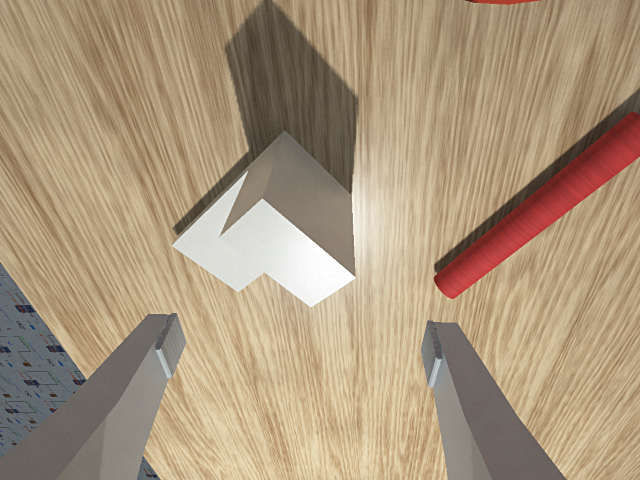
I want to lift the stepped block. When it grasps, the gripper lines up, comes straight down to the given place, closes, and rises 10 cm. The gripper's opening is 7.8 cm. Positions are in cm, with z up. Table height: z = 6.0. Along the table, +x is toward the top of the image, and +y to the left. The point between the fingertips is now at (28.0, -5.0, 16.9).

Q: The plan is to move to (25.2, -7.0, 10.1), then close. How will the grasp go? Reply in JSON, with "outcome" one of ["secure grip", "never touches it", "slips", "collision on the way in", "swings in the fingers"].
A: {"outcome": "slips"}
